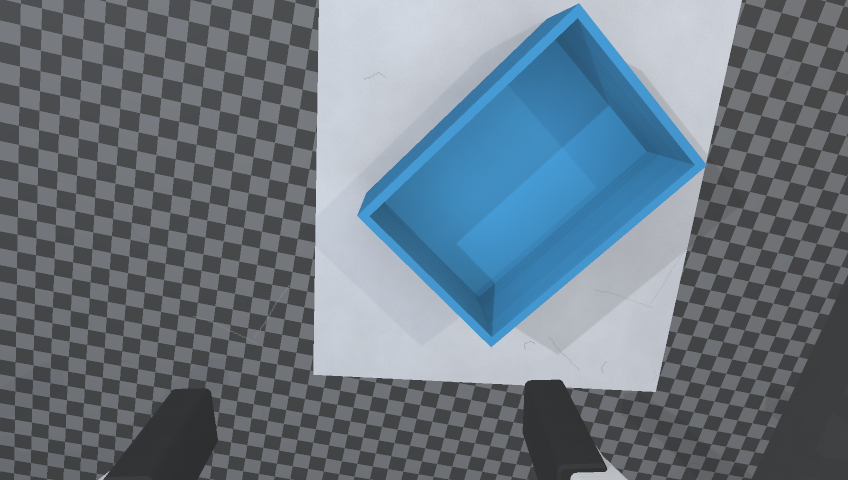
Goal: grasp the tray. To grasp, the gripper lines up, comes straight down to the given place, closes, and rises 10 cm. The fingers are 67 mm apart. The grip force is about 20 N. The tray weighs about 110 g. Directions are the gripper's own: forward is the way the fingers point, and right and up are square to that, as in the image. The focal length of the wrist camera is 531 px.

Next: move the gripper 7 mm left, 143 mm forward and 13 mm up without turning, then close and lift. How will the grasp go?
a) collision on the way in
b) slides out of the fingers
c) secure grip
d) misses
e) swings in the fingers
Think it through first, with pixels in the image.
Open fingertips: (303, 210) and (446, 207)
Their height above the table: 46 mm
Way in: clear.
The fingers overlap it by 8 mm from their tips.
Width at the pads: 13 mm
Once gripped, the pads press on it about 20° from head-on.
Weight: about 110 g
Center of mass: (517, 178), 75 mm horizontally from the middle of where it's gripped
The pads can hold that.
Answer: c

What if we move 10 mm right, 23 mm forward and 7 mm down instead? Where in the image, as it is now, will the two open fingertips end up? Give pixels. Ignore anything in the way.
(288, 384) and (541, 378)

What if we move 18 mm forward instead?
(240, 373) and (508, 366)
